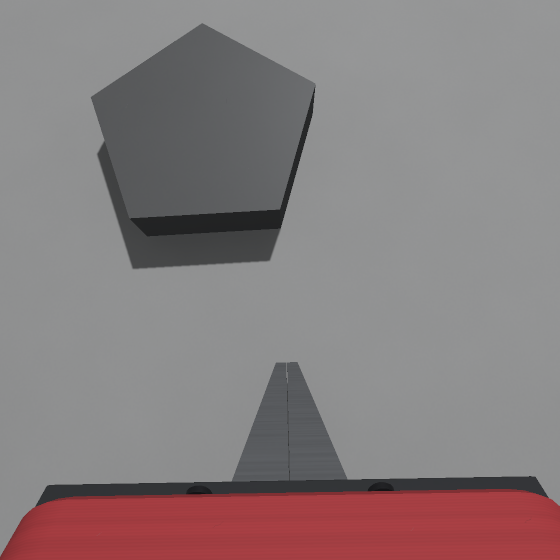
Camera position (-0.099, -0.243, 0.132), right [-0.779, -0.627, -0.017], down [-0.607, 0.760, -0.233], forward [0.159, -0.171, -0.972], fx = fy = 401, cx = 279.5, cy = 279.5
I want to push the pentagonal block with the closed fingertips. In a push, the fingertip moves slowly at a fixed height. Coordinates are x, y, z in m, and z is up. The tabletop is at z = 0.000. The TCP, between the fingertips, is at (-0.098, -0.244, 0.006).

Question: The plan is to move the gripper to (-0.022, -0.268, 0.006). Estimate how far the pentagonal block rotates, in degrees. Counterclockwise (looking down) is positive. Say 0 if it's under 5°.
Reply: -25

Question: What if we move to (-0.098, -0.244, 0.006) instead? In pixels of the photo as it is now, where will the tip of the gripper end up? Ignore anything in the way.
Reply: (286, 369)
